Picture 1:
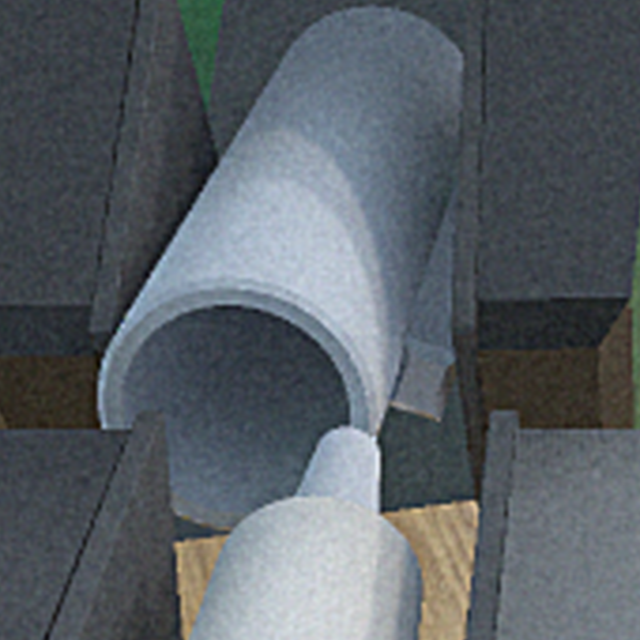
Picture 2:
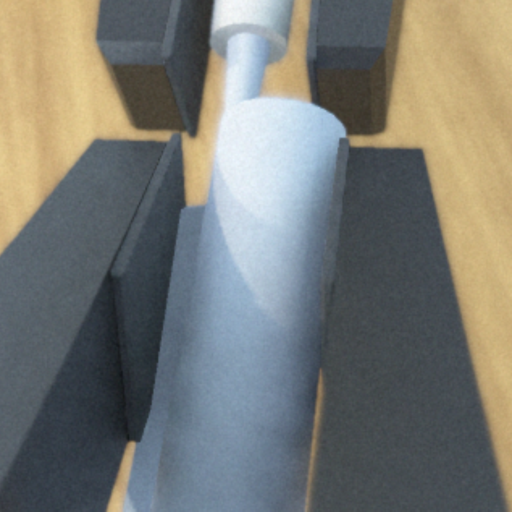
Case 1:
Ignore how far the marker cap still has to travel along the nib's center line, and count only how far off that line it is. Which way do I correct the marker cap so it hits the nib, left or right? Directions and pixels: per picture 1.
right
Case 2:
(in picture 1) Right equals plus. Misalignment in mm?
-4 mm
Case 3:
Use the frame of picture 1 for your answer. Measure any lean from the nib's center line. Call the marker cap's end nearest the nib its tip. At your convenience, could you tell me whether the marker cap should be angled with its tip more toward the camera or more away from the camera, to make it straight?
Away
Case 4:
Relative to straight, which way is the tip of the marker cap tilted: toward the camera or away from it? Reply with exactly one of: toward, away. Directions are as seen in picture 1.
toward
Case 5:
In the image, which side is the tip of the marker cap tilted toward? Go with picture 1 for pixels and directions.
Left
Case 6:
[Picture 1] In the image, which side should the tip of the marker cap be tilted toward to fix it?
Right
